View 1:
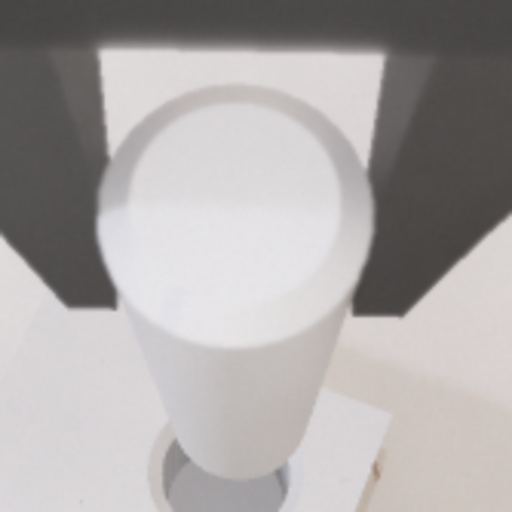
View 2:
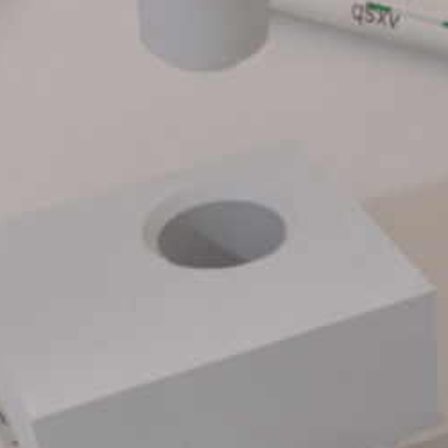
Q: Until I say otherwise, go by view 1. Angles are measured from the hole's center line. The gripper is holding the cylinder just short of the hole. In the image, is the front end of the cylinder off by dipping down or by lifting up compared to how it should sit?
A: up

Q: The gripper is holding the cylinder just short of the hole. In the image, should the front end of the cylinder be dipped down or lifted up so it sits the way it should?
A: down

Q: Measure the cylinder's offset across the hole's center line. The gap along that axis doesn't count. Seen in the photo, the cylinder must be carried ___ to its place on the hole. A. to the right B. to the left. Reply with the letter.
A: B

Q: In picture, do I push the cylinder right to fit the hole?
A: No

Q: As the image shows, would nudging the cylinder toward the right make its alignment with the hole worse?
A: Yes
